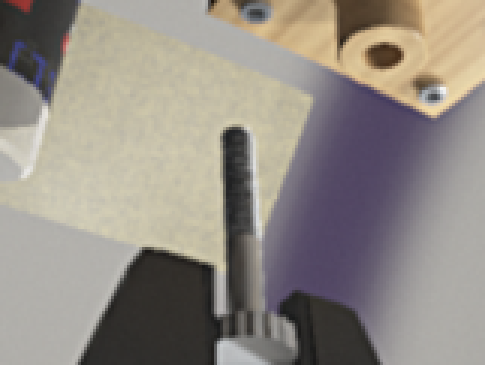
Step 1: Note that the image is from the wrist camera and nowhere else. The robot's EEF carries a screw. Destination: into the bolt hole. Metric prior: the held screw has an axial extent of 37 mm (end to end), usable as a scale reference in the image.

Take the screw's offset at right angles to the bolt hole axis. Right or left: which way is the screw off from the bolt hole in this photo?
It's off to the left.
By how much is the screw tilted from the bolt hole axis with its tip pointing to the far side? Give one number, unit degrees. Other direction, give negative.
7
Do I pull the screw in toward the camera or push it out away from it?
Pull it in toward the camera, 12.9 mm.
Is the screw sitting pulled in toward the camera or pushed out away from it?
Pushed out away from the camera, 12.9 mm.
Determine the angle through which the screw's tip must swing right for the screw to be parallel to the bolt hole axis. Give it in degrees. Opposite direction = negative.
5
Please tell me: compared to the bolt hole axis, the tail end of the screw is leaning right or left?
Right
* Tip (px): [237, 135]
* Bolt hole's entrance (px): [383, 56]
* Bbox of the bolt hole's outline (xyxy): [362, 42, 403, 70]
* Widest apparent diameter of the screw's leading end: 32 px
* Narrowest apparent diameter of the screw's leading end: 22 px
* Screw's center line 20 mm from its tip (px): [242, 245]
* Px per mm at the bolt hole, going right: 7.2
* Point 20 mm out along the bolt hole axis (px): [391, 179]
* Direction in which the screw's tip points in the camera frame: [0.00, -0.80, 0.61]
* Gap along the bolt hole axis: 4.2 mm
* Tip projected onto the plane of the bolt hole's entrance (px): [238, 112]
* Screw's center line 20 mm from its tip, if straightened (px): [230, 256]
